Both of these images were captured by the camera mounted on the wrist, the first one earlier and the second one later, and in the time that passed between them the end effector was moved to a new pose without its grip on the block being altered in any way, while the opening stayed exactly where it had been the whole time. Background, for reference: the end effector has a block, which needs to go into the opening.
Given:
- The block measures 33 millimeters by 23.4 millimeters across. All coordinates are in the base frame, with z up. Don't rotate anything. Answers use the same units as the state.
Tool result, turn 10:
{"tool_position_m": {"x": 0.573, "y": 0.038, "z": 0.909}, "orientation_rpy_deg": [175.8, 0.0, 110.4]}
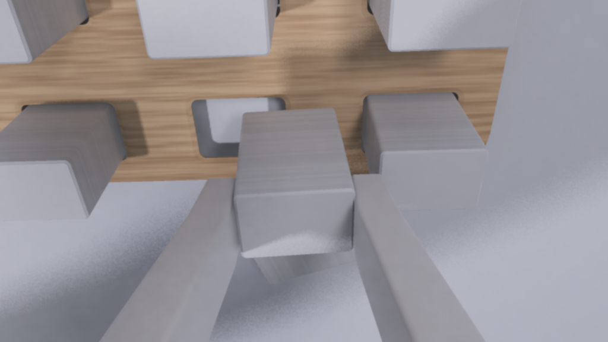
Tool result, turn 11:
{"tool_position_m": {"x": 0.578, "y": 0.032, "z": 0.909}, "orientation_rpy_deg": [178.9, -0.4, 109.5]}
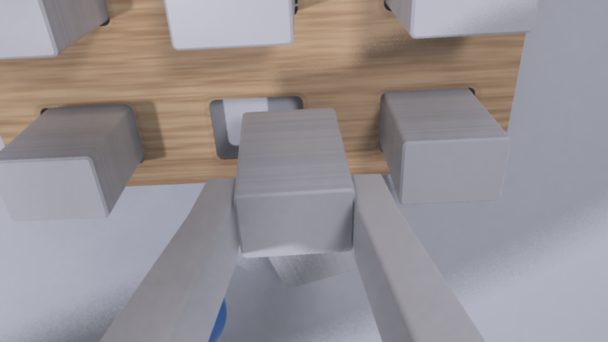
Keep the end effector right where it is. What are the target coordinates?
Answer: {"x": 0.578, "y": 0.032, "z": 0.909}
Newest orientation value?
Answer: [178.9, -0.4, 109.5]
